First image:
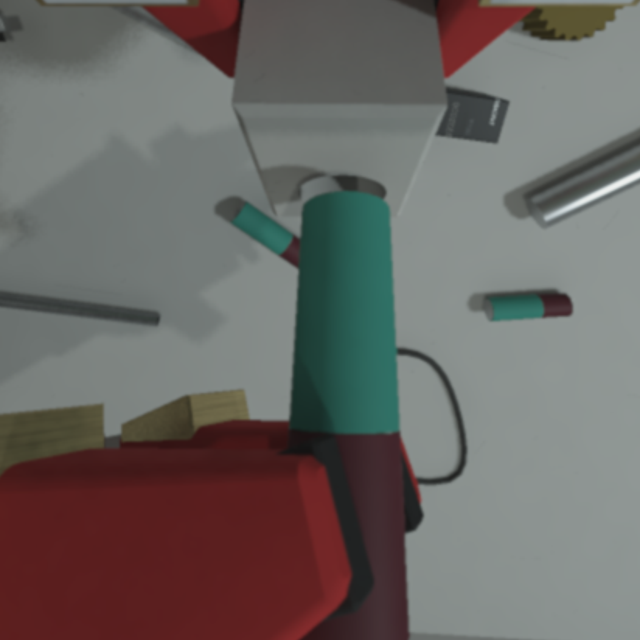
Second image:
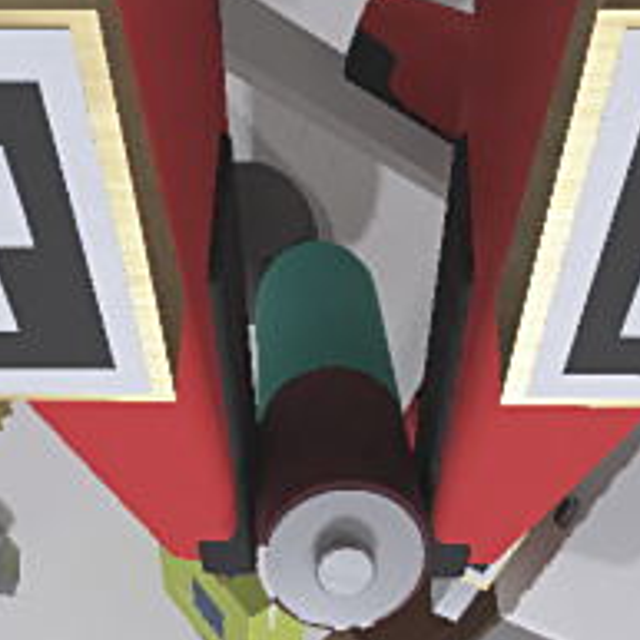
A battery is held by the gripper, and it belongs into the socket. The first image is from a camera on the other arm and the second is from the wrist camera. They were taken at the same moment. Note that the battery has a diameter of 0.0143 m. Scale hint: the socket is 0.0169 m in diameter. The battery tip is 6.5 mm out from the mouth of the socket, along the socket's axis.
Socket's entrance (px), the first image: (342, 194)
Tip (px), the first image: (346, 208)
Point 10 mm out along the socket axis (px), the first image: (342, 245)
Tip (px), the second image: (317, 309)
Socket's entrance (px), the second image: (247, 247)
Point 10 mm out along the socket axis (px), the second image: (243, 280)
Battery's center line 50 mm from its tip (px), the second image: (344, 563)
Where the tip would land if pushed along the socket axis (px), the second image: (317, 287)
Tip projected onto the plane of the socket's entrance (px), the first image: (345, 172)
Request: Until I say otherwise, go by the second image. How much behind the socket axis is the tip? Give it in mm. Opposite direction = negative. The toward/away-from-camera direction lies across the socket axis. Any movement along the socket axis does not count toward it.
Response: +3.4
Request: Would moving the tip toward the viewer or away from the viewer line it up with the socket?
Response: Toward
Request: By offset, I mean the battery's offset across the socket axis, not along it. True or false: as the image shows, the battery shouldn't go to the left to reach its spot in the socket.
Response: False
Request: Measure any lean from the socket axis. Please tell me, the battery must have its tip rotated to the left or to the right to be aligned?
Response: To the right.
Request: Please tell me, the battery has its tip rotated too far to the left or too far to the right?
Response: Too far to the left.
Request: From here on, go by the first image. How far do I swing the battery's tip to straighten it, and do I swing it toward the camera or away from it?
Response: 2.6°, toward the camera
